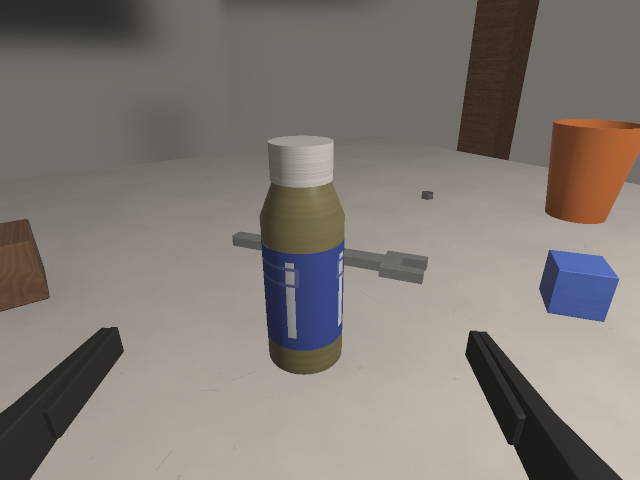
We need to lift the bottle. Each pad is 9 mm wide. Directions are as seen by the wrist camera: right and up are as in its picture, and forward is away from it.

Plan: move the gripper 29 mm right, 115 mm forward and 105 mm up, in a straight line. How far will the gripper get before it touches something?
About 132 mm

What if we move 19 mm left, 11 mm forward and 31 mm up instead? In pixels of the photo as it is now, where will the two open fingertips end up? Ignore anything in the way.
[80, 233] and [394, 234]

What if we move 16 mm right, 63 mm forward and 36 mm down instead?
[227, 381] and [447, 384]

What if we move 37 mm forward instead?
[170, 314] and [429, 316]

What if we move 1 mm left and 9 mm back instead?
[102, 347] and [476, 350]

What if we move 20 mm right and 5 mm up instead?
[190, 321] and [536, 324]

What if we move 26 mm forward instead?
[159, 320] and [440, 322]

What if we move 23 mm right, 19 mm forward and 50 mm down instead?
[217, 472] and [514, 477]

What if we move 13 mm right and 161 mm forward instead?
[257, 280] and [398, 281]
